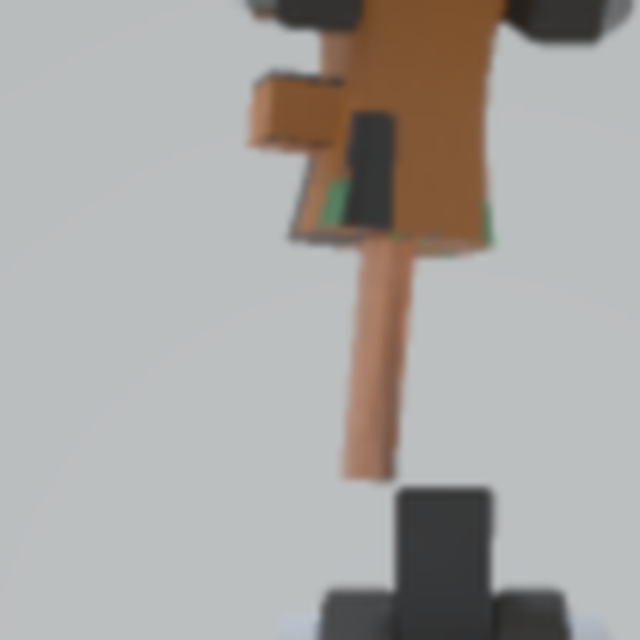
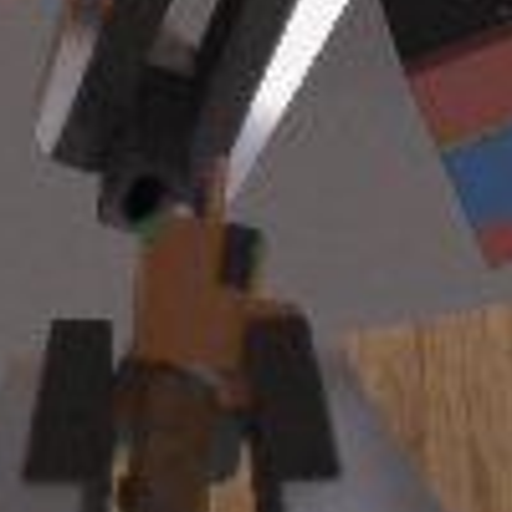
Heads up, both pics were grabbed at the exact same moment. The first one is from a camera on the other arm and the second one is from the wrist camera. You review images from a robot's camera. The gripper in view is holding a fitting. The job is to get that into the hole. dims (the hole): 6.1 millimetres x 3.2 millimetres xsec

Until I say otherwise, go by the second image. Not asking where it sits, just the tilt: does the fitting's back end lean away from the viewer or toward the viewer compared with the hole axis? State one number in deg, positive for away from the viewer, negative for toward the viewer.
-1
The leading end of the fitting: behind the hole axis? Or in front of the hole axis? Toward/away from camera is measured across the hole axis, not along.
in front
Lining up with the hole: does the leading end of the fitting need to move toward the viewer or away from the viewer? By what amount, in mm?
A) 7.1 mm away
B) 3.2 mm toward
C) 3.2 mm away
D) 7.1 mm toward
C
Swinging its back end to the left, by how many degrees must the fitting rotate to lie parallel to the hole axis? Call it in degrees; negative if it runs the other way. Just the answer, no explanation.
-5
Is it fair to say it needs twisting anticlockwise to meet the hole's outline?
No
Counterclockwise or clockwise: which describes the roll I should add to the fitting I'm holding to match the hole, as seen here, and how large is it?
Clockwise, 17°.
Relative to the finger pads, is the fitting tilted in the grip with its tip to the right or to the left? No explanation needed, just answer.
right
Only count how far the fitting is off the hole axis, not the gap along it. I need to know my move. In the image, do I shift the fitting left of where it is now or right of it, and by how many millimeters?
Left of it, 6.8 mm
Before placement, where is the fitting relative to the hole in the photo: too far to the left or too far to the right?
It's too far to the right.
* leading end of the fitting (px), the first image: [367, 481]
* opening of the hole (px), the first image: [444, 485]
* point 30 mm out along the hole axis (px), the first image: [445, 38]
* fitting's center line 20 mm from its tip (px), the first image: [394, 175]
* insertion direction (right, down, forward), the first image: [0.00, 0.99, 0.10]
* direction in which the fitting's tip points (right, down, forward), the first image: [-0.09, 0.99, 0.09]
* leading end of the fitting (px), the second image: [212, 178]
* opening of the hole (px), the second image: [143, 200]
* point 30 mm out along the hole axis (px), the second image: [134, 411]
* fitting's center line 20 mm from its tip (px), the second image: [194, 308]
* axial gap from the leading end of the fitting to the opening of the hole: 0.3 mm
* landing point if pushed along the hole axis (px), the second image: [212, 176]
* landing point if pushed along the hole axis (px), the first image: [367, 485]
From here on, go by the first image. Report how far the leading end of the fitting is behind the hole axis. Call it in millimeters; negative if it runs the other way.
-5.4
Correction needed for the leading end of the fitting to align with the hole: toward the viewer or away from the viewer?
away
